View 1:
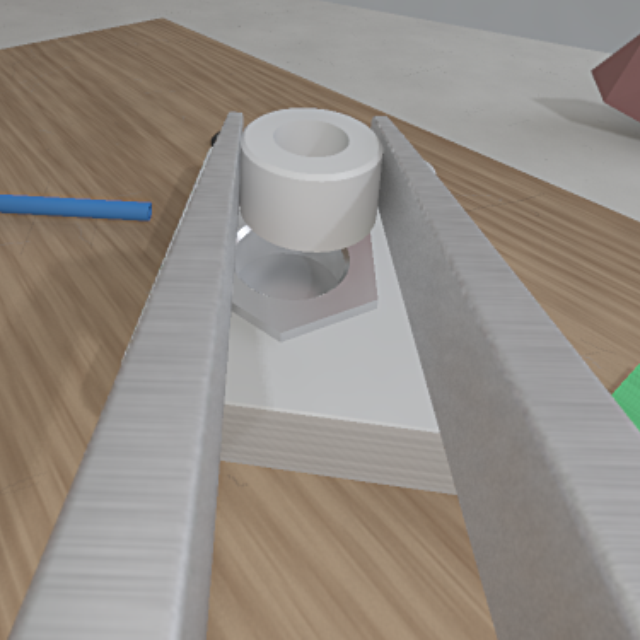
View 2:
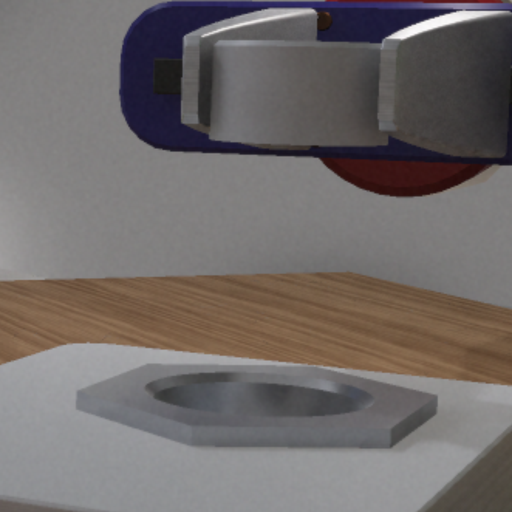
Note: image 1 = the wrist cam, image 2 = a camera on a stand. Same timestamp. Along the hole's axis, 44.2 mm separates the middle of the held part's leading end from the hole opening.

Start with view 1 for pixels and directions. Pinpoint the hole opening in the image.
(288, 253)
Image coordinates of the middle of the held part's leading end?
(307, 205)
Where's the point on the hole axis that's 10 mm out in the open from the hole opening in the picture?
(290, 228)
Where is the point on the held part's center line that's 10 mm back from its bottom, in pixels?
(309, 170)
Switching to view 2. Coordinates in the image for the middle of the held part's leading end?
(298, 141)
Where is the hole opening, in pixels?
(258, 393)
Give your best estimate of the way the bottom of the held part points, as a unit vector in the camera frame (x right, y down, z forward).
[-0.02, 0.99, 0.11]
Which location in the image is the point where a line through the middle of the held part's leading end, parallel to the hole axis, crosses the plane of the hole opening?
(289, 361)
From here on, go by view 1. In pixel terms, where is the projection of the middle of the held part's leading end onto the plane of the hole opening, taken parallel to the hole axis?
(299, 340)
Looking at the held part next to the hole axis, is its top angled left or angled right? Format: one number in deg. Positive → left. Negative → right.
0
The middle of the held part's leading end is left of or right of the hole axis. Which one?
Right
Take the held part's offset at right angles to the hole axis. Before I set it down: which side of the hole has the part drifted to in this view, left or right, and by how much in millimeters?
Right, 5 millimeters
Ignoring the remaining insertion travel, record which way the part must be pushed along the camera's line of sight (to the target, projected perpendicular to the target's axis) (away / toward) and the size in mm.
Away, 35 mm
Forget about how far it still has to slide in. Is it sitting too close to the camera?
Yes
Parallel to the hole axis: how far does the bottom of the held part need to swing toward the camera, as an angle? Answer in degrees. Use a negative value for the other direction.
0
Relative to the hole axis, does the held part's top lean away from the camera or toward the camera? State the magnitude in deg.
0°
